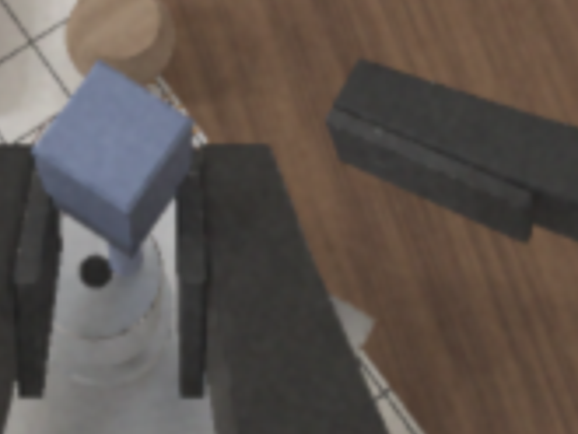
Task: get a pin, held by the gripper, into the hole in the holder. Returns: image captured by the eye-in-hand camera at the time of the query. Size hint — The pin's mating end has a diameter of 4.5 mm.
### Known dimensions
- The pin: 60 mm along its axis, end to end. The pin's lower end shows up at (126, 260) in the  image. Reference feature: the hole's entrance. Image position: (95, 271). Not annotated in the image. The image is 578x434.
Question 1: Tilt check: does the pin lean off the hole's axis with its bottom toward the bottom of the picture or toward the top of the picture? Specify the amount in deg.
0°

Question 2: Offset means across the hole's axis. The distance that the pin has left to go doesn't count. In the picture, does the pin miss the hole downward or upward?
It misses upward in the picture.

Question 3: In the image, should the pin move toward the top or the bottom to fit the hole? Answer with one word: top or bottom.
bottom

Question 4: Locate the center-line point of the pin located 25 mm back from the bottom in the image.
(122, 219)

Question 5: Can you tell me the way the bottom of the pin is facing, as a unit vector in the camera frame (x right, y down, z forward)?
[0.00, 0.33, 0.95]

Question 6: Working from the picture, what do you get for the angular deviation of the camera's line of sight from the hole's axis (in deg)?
11

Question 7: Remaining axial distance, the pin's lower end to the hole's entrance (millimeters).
Hard to tell when looking along the axis: roughly 0 to 8 mm. A look from the side would help.

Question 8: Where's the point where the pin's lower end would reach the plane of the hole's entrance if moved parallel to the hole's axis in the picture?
(126, 260)

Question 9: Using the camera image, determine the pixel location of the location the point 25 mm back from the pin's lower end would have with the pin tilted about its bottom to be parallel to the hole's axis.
(123, 219)

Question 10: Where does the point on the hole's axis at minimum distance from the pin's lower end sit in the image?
(95, 271)
